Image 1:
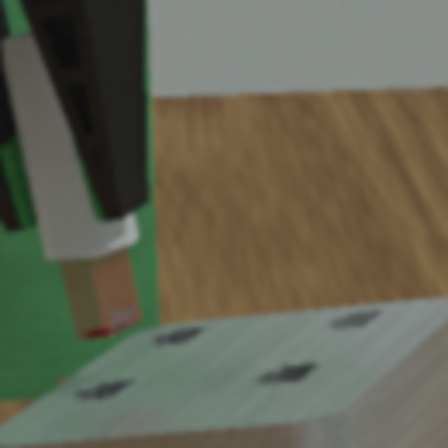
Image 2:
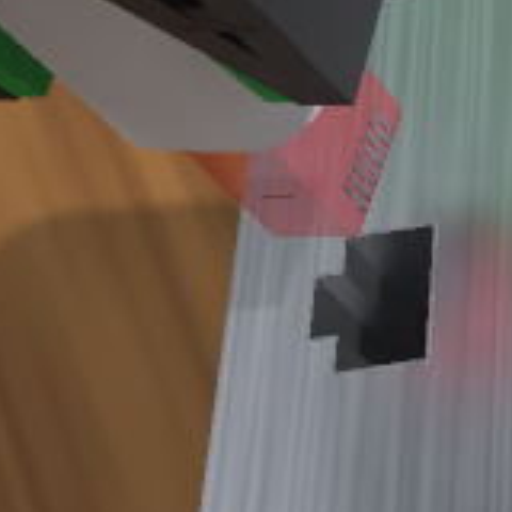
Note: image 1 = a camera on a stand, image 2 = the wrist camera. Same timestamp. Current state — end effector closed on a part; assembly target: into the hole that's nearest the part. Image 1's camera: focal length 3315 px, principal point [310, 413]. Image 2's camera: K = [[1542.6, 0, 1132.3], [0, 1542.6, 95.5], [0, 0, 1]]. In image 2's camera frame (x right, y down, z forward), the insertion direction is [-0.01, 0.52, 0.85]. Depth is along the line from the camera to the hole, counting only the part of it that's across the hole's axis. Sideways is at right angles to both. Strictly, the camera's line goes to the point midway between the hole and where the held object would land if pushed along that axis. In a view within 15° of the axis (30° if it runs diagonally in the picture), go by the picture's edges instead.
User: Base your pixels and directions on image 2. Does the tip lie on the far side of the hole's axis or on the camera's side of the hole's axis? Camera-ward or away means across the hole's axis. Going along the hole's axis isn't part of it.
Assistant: Far side
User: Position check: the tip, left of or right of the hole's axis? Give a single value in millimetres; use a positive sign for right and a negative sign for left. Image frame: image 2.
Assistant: 3.9
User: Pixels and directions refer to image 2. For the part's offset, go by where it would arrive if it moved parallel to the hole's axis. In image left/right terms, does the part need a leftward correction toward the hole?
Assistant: Yes
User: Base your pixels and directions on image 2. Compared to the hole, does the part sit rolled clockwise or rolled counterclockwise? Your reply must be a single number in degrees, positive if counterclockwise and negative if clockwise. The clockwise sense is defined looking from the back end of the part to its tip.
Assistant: -12
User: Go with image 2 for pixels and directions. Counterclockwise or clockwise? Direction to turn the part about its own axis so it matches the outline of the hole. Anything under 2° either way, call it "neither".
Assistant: Counterclockwise
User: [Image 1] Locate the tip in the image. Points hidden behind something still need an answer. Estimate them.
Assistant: [110, 331]
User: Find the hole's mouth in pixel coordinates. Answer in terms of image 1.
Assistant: [106, 390]
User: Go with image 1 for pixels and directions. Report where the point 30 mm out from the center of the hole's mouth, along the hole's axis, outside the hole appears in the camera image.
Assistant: [74, 229]
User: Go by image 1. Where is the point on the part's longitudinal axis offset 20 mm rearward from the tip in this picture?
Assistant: [87, 223]
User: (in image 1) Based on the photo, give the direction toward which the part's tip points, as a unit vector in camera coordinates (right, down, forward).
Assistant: [0.19, 0.96, 0.20]
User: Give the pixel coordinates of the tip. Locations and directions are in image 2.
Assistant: [341, 173]
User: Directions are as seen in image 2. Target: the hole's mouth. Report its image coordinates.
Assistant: [385, 297]
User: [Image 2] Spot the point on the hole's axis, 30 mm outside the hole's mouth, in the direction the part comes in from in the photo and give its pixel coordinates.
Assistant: [198, 108]
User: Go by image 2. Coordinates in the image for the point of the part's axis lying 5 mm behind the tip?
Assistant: [310, 140]
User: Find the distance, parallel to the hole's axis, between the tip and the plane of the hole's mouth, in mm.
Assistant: 9.4 mm
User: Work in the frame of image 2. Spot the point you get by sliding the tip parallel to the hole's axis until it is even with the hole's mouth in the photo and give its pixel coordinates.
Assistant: [389, 226]
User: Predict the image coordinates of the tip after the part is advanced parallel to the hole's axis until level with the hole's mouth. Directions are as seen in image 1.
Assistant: [119, 380]
